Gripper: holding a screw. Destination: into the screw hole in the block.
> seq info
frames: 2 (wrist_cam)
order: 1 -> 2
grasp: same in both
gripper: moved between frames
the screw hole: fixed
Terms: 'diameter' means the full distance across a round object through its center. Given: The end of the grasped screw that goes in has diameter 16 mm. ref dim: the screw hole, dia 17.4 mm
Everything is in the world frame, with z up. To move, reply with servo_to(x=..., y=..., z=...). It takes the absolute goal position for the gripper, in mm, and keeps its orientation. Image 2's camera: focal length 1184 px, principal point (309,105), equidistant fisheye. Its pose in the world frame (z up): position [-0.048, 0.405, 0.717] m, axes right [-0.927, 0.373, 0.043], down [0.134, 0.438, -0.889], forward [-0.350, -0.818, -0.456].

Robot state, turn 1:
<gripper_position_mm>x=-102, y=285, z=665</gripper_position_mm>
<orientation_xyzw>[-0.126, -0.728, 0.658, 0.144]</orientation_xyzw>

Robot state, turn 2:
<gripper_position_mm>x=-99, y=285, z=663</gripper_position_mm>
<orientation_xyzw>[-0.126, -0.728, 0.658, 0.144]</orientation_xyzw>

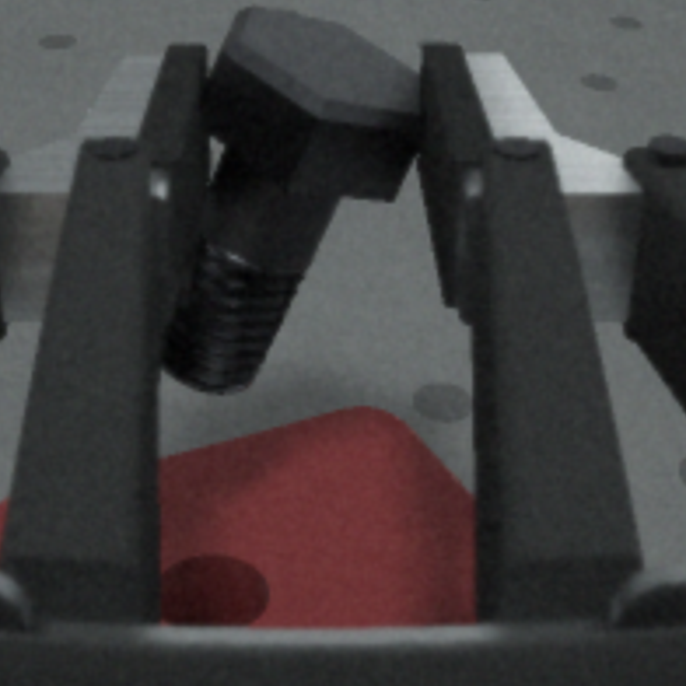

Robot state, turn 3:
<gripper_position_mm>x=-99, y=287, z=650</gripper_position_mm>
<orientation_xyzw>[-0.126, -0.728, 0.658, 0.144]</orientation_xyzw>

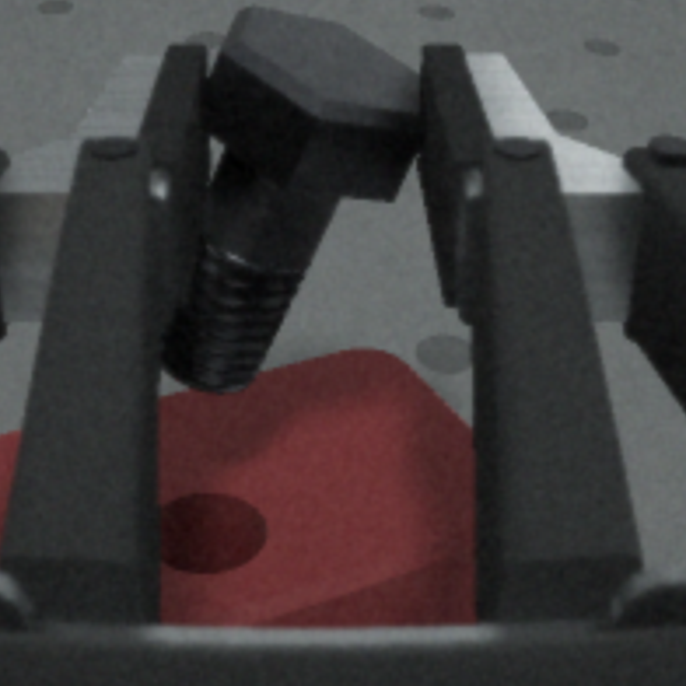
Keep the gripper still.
servo_to(x=-99, y=287, z=650)
